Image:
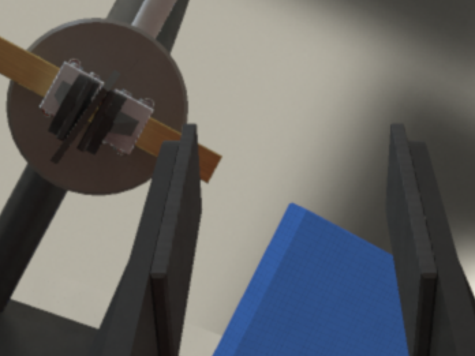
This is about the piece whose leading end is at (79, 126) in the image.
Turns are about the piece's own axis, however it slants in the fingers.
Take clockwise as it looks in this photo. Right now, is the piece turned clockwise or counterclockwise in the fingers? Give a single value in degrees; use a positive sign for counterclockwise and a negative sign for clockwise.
-6
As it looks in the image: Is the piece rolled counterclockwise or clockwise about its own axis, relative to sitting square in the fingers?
clockwise
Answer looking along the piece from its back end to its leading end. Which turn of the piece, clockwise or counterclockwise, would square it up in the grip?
clockwise
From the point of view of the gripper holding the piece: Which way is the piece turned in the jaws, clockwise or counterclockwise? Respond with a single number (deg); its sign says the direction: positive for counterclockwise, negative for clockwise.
6
